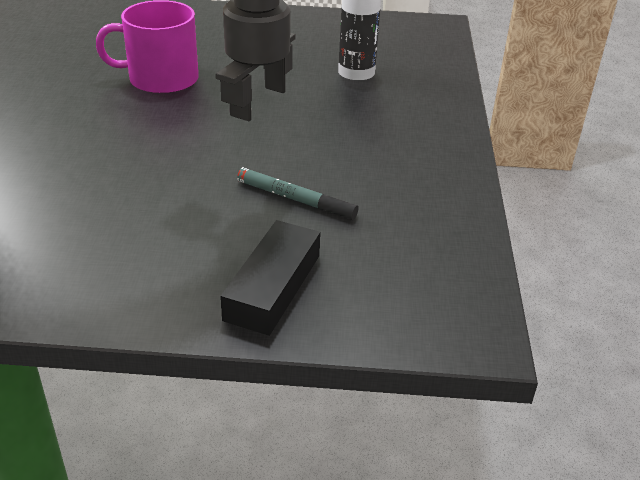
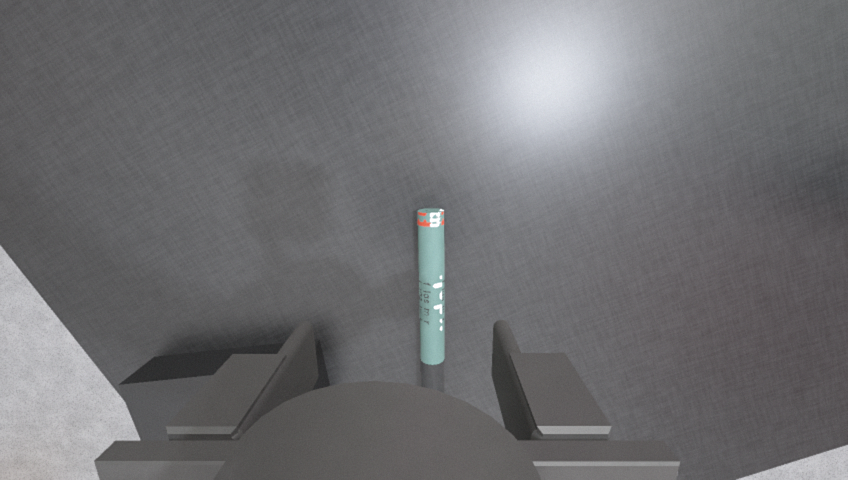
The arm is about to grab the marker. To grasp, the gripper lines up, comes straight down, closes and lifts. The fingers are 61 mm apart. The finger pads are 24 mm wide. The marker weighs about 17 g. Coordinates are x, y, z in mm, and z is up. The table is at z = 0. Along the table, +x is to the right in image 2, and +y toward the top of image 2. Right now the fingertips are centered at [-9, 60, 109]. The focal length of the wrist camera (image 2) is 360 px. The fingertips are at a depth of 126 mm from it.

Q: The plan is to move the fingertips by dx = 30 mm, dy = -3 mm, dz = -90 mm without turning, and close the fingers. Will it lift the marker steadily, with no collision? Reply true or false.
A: false

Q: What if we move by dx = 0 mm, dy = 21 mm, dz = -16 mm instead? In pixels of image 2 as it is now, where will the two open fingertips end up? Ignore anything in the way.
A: [325, 278] and [487, 276]

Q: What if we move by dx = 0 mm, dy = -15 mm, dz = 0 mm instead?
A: [319, 386] and [488, 385]

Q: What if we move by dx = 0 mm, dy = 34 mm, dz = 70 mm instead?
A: [142, 420] and [590, 419]

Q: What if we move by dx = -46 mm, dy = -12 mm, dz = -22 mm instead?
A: [225, 343] and [369, 343]
